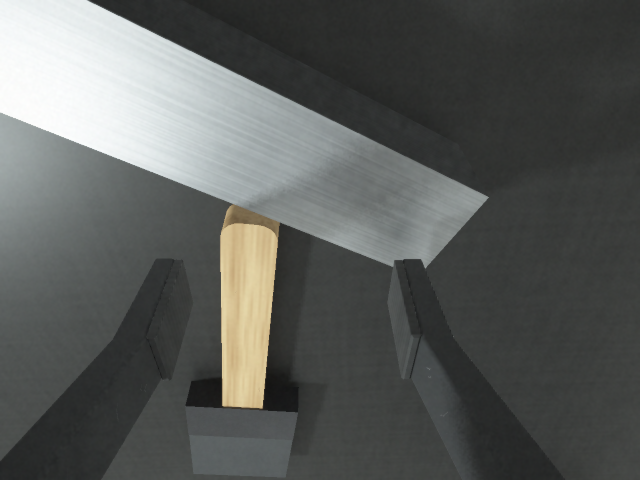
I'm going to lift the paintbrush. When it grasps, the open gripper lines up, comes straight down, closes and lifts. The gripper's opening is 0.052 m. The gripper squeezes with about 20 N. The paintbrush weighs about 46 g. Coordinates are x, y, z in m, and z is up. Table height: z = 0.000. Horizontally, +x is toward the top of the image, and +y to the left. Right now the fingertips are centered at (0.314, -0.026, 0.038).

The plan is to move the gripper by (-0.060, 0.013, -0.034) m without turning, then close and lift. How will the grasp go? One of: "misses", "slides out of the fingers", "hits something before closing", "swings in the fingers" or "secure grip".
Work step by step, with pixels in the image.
Open fingertips: (203, 328) and (332, 328)
Their height above the table: 0.004 m
Way in: clear.
The fingers overlap it by 0.008 m from their tips.
Width at the pads: 0.021 m
Once gripped, the pads press on it head-on.
Weight: about 46 g
Center of mass: (244, 398), 0.048 m horizontally from the middle of where it's gripped
The pads can hold that.
Answer: secure grip

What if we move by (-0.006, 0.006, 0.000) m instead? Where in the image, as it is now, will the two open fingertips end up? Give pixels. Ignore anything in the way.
(168, 297) and (364, 297)

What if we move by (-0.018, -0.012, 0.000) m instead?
(241, 327) and (424, 326)

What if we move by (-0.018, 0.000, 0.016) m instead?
(188, 377) and (392, 376)
